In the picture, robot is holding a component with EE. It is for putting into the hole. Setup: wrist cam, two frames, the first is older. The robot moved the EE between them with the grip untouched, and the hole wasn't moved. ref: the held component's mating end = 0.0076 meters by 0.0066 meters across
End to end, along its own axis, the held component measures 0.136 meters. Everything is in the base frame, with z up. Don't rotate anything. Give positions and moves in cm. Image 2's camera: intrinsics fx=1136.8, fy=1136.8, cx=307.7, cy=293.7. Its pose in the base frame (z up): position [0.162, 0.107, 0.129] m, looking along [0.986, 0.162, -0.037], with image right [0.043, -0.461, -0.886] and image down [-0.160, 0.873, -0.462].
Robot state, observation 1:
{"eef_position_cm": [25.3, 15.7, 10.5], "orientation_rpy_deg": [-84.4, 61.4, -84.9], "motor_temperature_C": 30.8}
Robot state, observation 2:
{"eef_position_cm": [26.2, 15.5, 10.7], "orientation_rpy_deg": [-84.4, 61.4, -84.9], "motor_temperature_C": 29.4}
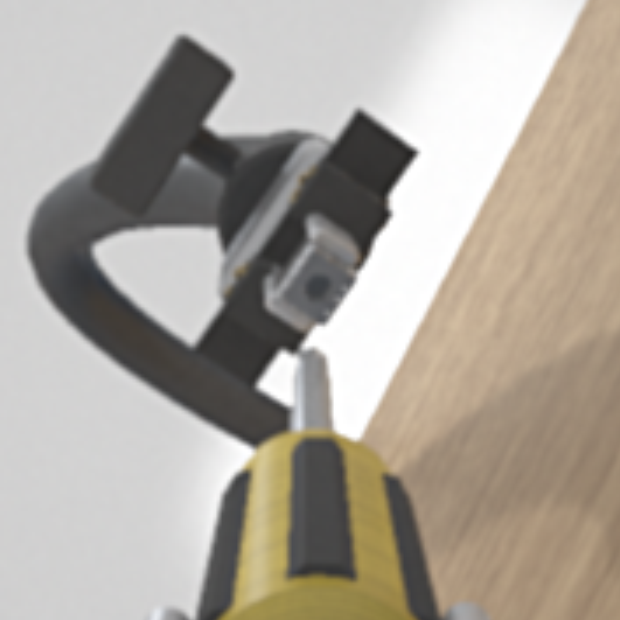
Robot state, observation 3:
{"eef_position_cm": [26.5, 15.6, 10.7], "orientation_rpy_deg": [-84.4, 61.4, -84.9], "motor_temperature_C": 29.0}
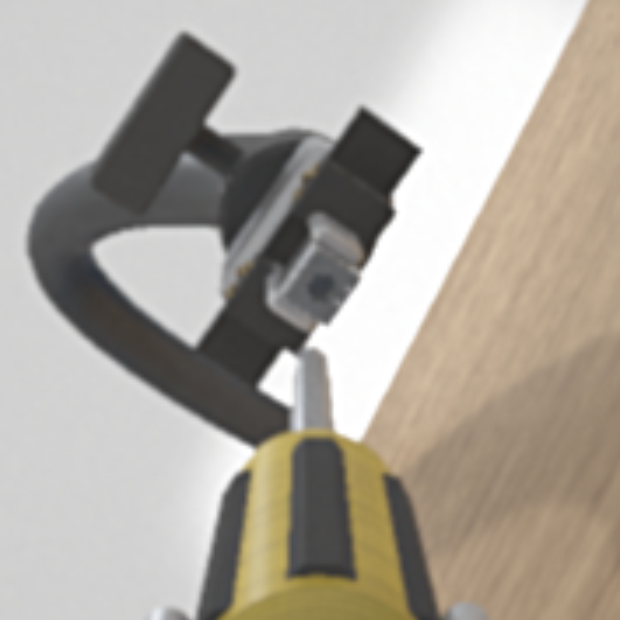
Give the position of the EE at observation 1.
[25.3, 15.7, 10.5]
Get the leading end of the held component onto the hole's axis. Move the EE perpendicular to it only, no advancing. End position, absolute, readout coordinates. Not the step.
[26.5, 14.9, 10.5]
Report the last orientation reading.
[-84.4, 61.4, -84.9]
